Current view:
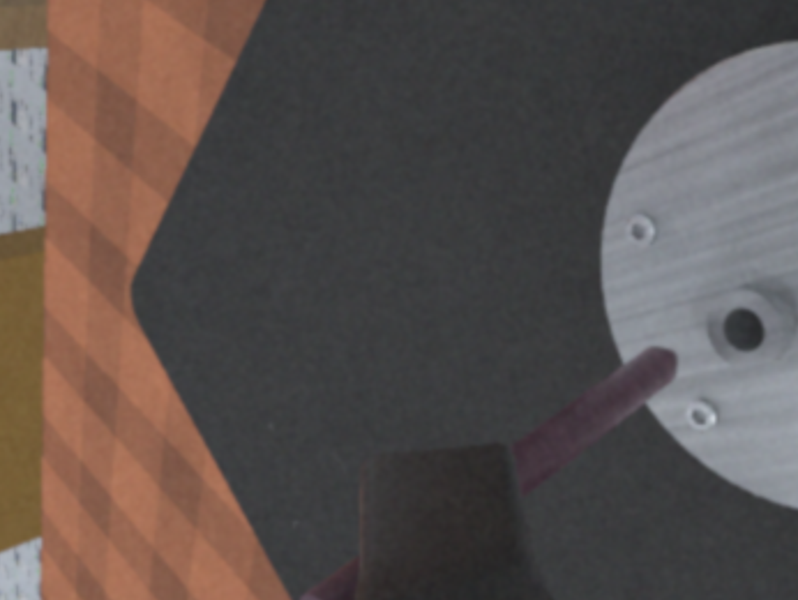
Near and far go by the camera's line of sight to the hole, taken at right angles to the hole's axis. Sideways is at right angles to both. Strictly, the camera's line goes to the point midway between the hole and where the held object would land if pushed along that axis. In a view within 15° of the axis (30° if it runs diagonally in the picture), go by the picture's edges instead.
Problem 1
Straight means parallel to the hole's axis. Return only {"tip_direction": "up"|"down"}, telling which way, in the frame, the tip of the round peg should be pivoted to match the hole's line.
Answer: {"tip_direction": "down"}
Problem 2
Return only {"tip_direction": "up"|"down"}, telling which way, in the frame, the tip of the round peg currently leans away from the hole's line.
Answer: {"tip_direction": "up"}
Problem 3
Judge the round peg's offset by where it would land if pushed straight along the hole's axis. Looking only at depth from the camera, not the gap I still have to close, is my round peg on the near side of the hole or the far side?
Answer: It's on the far side.
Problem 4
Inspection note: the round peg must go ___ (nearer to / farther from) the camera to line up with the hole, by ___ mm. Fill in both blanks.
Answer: Nearer to, 11 mm
